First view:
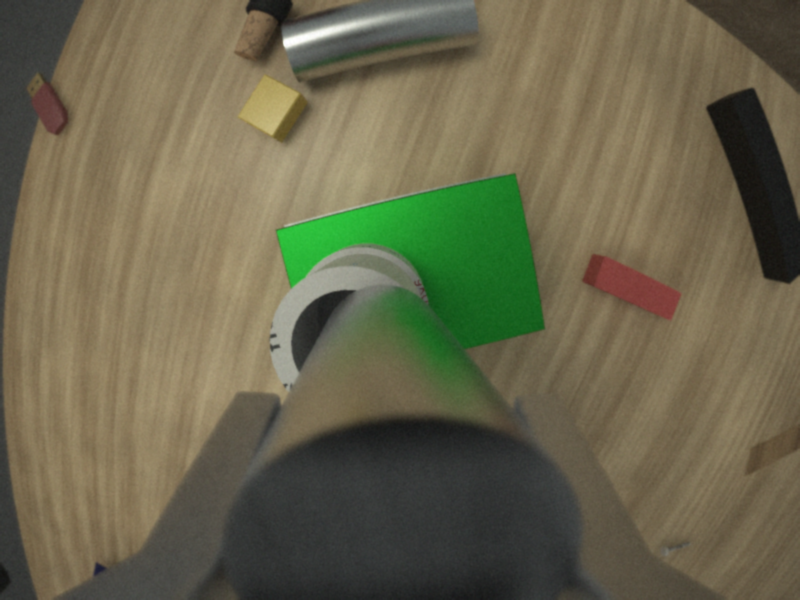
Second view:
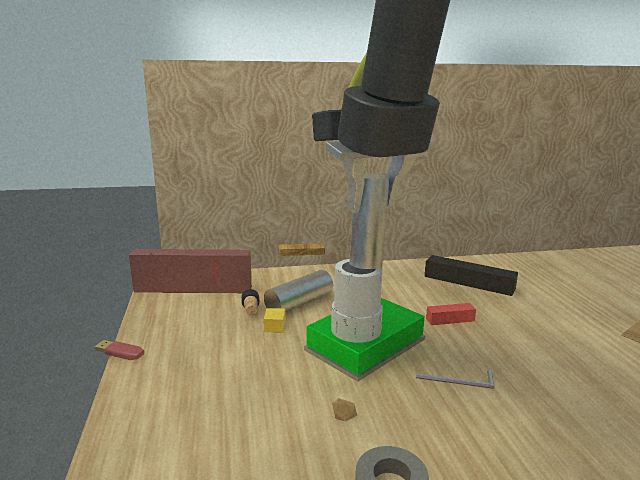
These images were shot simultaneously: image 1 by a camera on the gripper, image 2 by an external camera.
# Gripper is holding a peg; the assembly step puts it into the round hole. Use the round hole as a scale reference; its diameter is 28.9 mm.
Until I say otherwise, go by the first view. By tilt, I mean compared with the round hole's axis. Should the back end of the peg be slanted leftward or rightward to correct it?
It should be slanted leftward.
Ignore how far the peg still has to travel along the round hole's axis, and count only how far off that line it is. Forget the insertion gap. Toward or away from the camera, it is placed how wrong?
Too much toward the camera
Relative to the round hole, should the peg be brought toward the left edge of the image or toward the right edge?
It should be brought toward the left edge.
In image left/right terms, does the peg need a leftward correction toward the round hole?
Yes
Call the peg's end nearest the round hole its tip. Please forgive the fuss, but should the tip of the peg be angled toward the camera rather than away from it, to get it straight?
Yes
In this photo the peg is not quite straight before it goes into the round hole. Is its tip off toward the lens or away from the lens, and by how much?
Away from the lens, 3°
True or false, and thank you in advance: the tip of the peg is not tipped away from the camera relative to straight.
False
